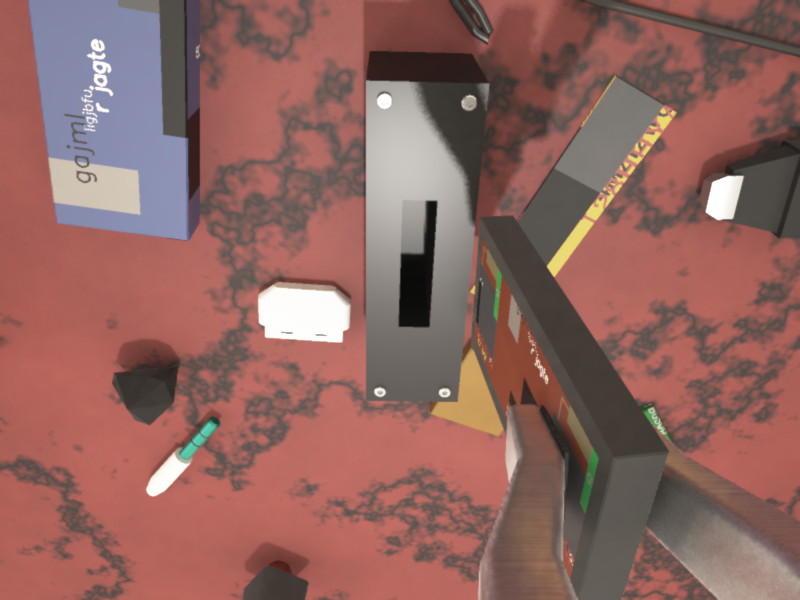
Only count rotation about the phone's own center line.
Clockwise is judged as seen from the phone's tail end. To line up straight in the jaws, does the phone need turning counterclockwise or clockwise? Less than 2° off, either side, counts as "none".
none

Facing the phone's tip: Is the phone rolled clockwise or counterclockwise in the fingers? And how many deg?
0°

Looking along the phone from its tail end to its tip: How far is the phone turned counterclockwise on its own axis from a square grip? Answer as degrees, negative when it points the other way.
0
